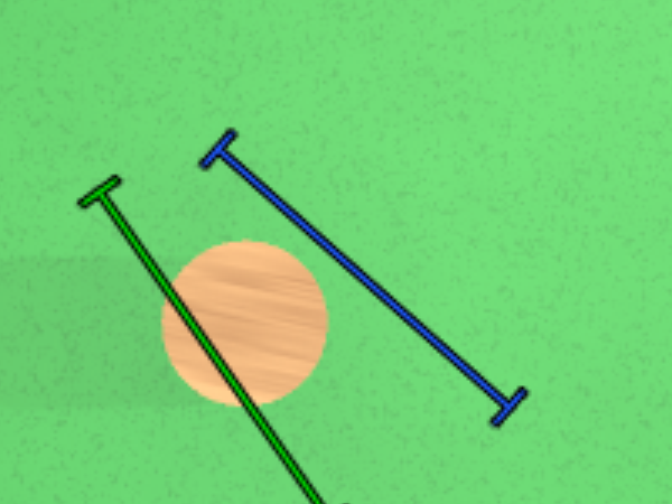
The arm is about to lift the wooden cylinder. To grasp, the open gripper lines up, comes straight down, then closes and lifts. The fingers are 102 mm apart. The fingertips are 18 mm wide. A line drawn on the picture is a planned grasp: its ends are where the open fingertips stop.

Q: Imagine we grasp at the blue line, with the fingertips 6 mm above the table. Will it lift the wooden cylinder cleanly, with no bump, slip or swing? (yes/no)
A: no
